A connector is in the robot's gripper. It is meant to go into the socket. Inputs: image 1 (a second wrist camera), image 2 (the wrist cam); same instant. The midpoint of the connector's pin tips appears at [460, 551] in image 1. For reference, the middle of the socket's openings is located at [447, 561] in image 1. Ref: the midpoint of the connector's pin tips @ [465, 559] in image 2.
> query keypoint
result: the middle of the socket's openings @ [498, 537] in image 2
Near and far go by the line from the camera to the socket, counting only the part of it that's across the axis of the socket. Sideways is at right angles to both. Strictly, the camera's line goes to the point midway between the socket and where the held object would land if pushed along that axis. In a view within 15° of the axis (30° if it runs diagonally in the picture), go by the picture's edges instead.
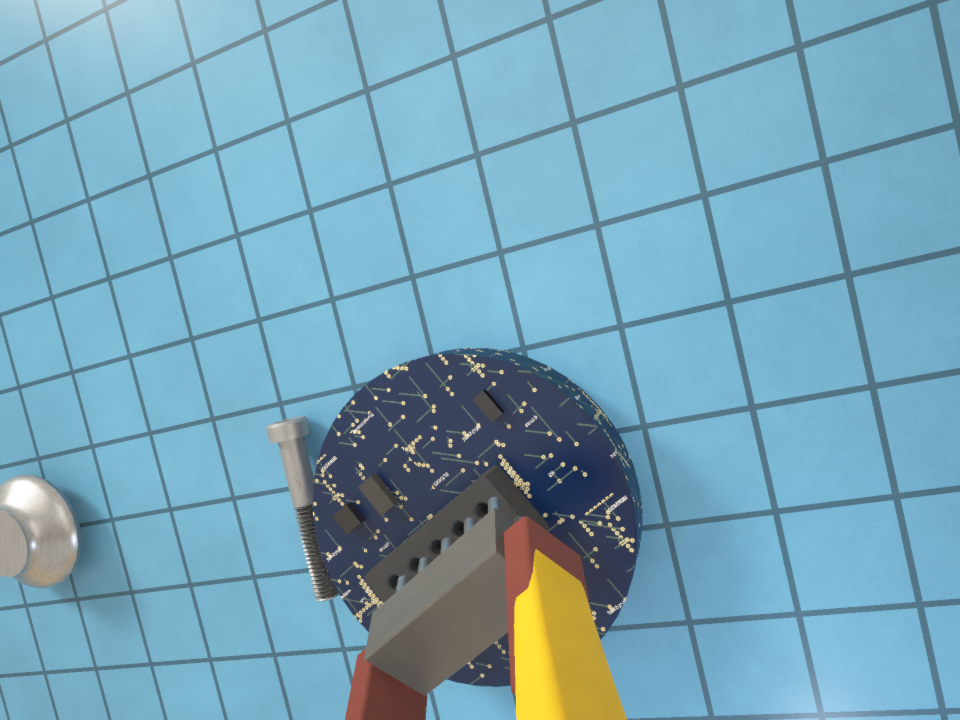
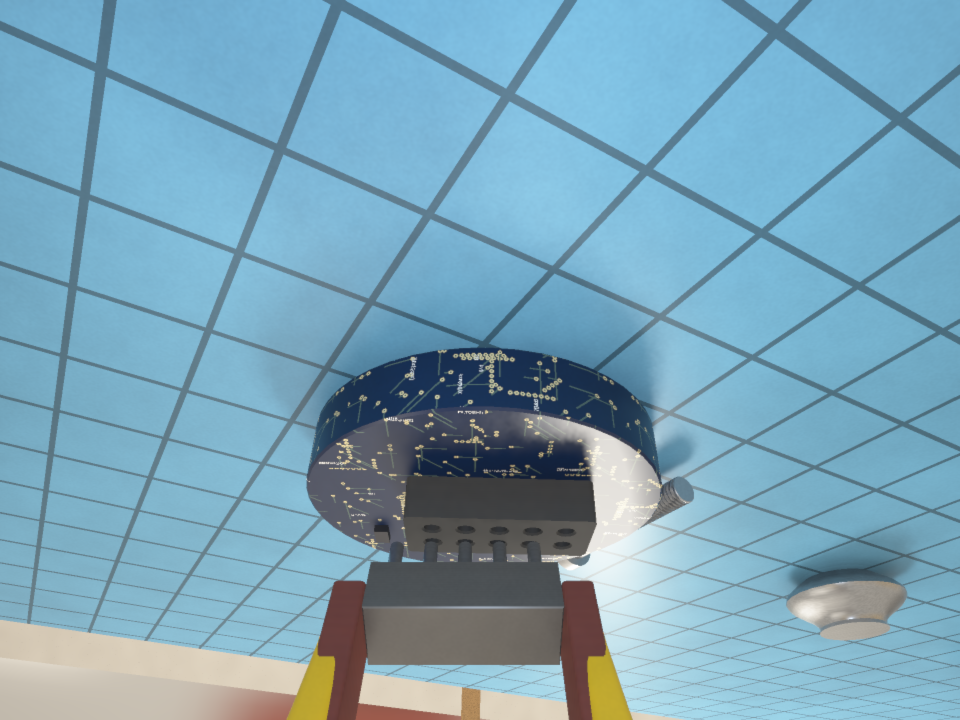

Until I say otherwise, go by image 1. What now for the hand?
Swing the connector's rear end 26° left and 4° to the near side, pivoting on its leading end. Shift the connector 1 mm left and 8 mm to the far side. Then slide it straight in.
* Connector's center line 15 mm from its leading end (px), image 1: [459, 600]
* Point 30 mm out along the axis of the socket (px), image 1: [395, 619]
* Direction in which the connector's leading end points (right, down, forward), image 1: [0.00, -0.45, 0.90]
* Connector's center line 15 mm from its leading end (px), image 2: [464, 608]
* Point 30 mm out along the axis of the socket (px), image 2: [497, 670]
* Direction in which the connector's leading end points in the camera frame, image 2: [0.00, -0.45, 0.90]
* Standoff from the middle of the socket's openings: 6 mm
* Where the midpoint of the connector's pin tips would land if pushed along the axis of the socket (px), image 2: [466, 537]
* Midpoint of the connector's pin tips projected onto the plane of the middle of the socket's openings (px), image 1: [468, 542]
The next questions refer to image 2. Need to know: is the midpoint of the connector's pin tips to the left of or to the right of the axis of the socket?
Left
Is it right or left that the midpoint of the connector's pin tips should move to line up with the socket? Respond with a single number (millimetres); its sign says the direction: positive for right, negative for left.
8
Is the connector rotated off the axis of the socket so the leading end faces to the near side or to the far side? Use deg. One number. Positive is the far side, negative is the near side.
26
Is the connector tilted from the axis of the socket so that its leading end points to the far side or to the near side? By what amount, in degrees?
Far side, 26°
